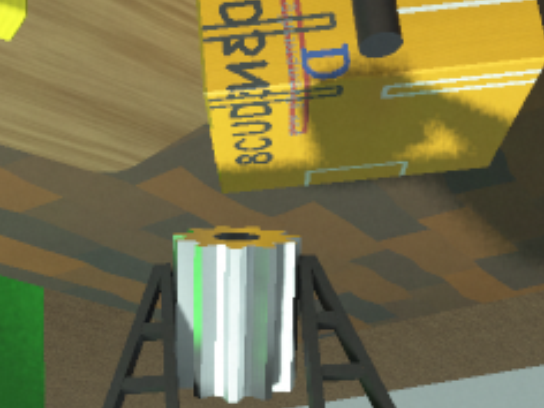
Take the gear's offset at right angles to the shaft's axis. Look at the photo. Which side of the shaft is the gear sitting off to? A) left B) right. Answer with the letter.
A

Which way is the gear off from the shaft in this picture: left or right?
left

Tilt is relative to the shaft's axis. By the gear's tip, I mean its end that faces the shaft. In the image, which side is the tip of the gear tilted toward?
Right

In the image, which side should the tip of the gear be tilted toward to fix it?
Left

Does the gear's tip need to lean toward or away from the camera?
It needs to lean away from the camera.

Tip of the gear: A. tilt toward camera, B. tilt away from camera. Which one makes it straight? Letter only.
B

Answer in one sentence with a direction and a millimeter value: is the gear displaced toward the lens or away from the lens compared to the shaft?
It is displaced 19 mm away from the lens.

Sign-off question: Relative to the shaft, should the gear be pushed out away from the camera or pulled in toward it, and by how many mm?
In toward the camera, 19 mm

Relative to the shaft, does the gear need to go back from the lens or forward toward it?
Forward toward the lens, 19 mm.
